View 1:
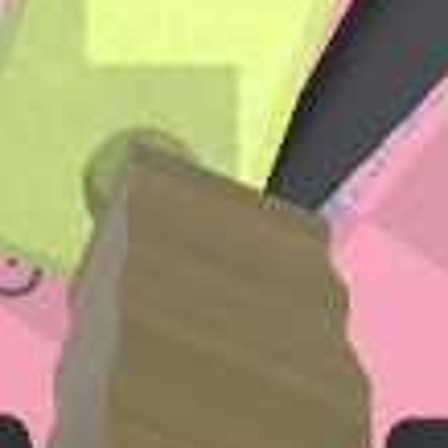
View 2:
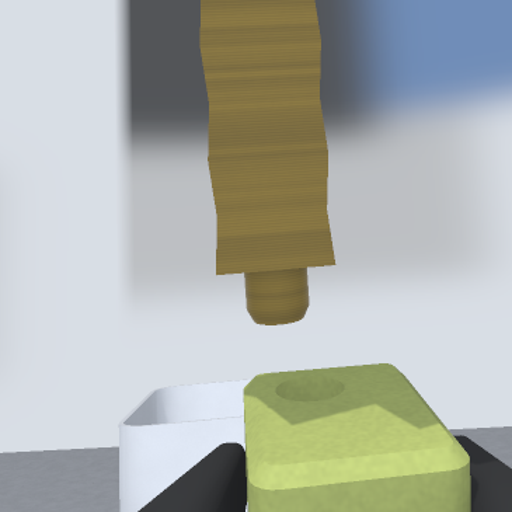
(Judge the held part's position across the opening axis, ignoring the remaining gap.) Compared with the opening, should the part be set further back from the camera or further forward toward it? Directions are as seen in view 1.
Further back
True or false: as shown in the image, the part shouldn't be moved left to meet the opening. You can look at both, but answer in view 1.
False
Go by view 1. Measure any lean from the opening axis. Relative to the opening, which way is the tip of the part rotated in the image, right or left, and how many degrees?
Left, 2 degrees
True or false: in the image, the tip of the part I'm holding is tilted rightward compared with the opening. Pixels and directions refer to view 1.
False
